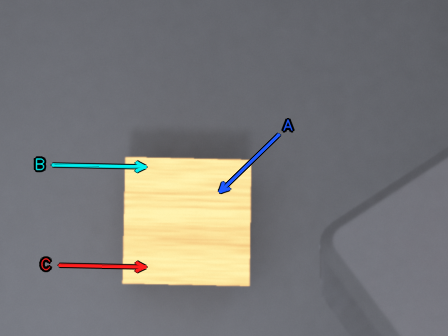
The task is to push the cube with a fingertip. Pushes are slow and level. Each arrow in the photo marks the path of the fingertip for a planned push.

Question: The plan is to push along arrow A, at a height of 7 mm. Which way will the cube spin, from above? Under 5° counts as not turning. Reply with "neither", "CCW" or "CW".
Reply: neither
